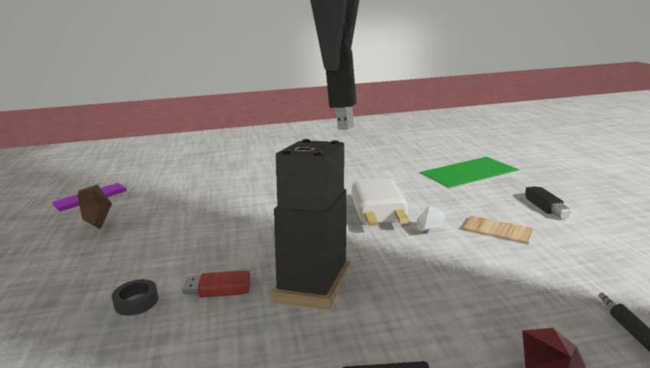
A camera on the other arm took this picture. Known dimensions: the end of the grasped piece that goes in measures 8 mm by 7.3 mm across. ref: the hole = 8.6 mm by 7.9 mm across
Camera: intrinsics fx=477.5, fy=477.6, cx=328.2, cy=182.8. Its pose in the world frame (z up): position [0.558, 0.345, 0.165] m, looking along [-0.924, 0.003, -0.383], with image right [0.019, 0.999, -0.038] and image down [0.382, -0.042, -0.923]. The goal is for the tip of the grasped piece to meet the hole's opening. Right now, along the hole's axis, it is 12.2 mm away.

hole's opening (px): (304, 149)
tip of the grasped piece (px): (345, 128)
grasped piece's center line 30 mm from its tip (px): (340, 71)
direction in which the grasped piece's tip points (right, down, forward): [0.10, 0.96, 0.28]
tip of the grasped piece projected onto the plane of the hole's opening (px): (344, 150)
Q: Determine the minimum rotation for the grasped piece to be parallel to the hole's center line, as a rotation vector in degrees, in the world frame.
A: [-5, -1, -1]
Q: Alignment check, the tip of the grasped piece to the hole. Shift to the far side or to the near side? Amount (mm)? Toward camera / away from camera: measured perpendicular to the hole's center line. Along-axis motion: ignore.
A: Can't tell exactly from this view: probably between 6.0 mm to the near side and 6.0 mm to the far side. I'd look again from closer, or from another side.
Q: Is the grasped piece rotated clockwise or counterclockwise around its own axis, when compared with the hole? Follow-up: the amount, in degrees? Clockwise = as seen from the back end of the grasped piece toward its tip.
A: Can't tell exactly from this view: somewhere between 18° clockwise and 14° counterclockwise. A closer look or another angle would help.
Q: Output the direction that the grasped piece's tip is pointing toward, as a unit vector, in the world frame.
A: [0.11, 0.06, -0.99]
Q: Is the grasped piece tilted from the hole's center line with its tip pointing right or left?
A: right
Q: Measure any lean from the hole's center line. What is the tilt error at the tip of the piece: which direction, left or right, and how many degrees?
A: Right, 5°
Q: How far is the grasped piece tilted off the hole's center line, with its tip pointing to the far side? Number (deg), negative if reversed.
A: +1
